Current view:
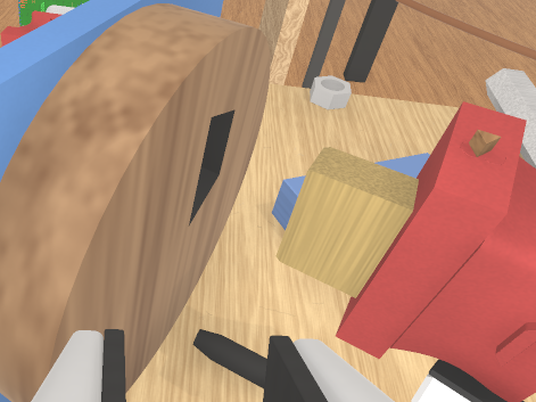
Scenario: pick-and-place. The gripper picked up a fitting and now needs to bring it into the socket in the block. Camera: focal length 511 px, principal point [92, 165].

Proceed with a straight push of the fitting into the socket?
Not yet. Twist the fitting 9° clockwise, as seen from its rear end. Then push it straight in.
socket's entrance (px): [213, 159]
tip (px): [301, 196]
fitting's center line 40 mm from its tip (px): [493, 276]
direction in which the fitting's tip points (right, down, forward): [-0.82, -0.39, 0.43]
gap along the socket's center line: 23.1 mm
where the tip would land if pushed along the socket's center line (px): [213, 159]
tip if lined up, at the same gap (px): [301, 196]
